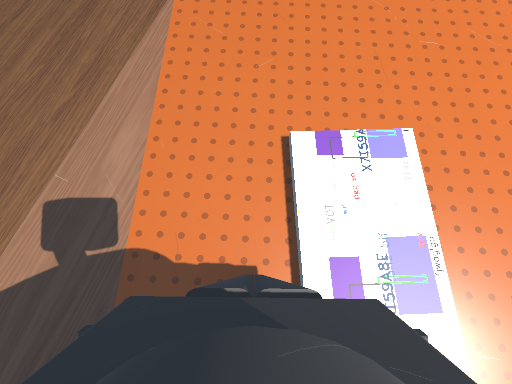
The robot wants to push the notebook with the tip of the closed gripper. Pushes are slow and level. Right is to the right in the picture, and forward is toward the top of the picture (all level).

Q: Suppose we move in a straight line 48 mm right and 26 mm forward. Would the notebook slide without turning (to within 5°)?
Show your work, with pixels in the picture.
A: The push goes from (254, 288) to (331, 243).
In the picture, it goes mostly right.
The center of mass is at (363, 225).
The push's line passes through the center of mass.
Pushing right, through the center of mass, slides it with almost no turn.
Answer: Yes

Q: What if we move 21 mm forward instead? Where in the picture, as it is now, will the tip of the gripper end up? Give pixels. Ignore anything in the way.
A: (254, 252)
